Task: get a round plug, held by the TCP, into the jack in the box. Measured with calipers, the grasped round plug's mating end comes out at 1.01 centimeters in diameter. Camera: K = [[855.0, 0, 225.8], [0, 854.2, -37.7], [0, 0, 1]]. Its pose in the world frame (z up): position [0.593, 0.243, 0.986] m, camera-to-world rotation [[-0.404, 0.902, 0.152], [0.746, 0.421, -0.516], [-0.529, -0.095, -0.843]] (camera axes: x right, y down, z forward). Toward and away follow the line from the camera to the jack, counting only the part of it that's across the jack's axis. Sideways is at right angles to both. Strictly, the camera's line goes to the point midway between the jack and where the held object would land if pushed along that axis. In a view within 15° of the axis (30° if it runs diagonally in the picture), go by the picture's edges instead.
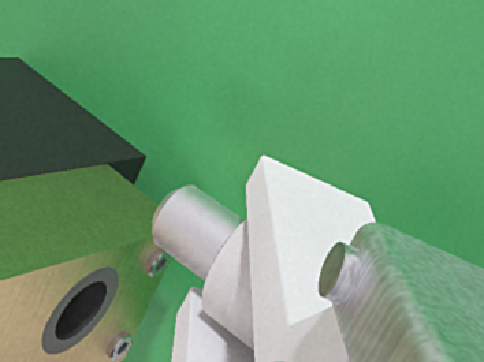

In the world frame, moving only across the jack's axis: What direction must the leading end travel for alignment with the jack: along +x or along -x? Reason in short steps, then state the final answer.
Move down in the image ≈ 19.6 mm, along [0.84, 0.00, 0.54]
Move farther from the camera ≈ 12.0 mm, along [0.54, 0.00, -0.84]
x: 19.6 × 0.84 + 12.0 × 0.54 = 22.9 mm
Answer: +x
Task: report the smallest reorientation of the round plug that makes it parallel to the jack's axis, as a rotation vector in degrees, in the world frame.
[0, 0, -3]
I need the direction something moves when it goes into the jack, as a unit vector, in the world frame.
[0.00, -1.00, 0.00]
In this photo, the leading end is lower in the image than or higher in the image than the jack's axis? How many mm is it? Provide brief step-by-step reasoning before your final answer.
Leading end at [168, 209], jack at [81, 310]
Gap along the axis ≈ 6.5 mm
Pushed straight in, it lands at [138, 185]
Its miss has a component of 131.6 px up in the image
Scale that way ≈ 6.72 px/mm
Offset = 131.6 / 6.72 = 19.6 mm
Answer: higher, 19.6 mm
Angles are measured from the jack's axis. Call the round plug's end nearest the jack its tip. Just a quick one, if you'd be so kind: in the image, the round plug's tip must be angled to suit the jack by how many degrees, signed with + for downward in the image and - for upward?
-3°
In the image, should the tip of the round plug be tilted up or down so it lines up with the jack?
up
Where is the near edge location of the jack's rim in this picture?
[68, 302]
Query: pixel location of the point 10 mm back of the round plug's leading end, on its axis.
[219, 245]
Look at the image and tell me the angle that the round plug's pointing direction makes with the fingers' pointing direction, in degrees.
54°
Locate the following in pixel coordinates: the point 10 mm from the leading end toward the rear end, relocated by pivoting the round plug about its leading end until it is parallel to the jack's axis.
[217, 249]
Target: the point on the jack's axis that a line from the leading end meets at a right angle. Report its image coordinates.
[109, 337]
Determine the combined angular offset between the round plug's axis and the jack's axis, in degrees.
3°
